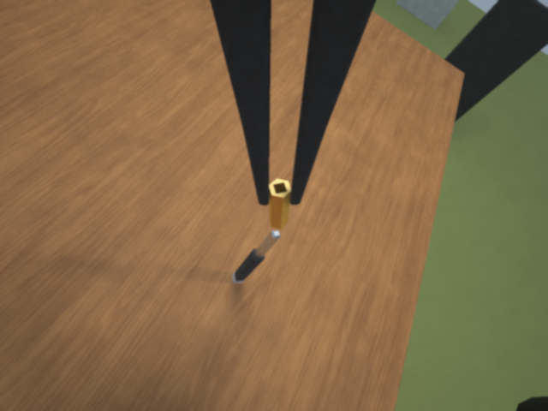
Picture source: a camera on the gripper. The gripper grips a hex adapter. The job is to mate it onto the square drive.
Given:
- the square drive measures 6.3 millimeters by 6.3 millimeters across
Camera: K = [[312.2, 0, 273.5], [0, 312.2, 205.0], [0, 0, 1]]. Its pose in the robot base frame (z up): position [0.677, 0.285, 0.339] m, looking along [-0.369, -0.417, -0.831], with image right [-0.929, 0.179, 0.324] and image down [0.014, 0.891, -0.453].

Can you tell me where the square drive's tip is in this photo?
(276, 233)

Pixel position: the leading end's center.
(277, 221)

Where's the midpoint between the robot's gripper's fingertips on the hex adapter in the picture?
(279, 201)

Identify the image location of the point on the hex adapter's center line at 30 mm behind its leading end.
(279, 197)

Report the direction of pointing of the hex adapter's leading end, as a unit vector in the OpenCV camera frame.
[-0.02, 0.52, 0.86]

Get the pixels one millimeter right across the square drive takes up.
1.3

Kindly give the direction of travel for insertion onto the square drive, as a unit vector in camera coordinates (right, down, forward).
[-0.32, 0.45, 0.83]

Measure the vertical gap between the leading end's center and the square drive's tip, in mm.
27.2 mm

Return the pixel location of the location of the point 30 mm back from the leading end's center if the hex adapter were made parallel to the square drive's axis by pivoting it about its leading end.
(294, 200)

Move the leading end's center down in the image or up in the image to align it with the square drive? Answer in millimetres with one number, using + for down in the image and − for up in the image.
-3.4

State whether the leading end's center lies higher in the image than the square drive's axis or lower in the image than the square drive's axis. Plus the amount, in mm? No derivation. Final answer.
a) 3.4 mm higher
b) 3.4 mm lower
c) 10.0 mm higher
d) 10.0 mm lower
b

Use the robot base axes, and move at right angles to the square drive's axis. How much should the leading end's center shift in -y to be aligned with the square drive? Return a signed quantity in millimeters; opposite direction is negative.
1.7

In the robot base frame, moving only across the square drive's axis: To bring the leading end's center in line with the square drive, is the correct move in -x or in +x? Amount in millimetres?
-x, 9.3 mm

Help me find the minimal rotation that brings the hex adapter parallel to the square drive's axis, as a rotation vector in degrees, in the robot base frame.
[-6, -17, 0]

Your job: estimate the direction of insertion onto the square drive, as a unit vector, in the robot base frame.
[0.00, 0.00, -1.00]

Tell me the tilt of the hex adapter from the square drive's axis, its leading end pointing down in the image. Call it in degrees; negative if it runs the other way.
2

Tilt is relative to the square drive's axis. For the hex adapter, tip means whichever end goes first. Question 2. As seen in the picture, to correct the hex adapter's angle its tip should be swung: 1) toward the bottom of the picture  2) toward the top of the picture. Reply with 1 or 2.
2

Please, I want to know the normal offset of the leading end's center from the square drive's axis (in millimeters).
9.4 mm
